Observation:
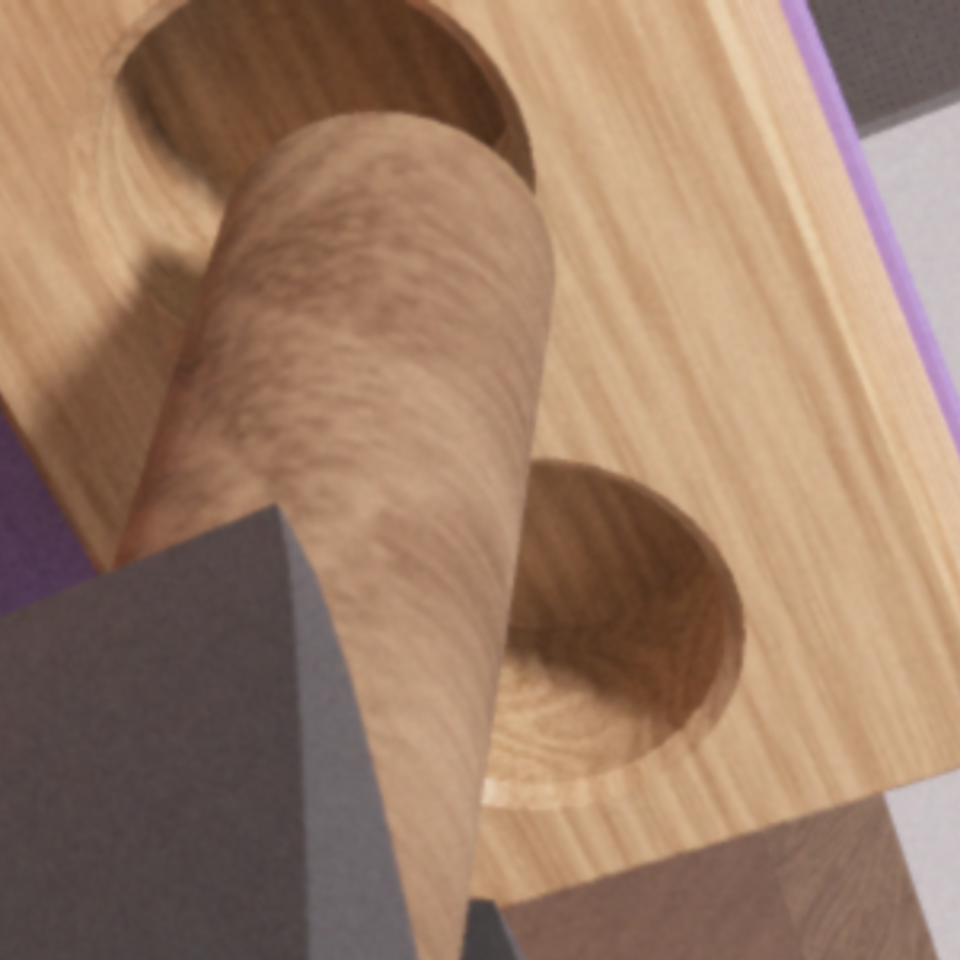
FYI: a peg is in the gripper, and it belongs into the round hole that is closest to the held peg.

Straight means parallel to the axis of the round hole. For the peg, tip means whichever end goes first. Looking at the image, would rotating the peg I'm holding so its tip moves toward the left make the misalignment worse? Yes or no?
No

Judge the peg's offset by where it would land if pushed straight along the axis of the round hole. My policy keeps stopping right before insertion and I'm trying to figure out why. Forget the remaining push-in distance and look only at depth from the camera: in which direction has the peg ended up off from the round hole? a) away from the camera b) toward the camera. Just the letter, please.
a

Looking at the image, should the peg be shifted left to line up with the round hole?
Yes

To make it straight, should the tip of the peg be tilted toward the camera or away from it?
The tip should be tilted 3° away from the camera.

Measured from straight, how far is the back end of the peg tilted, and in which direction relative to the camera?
3°, away from the camera
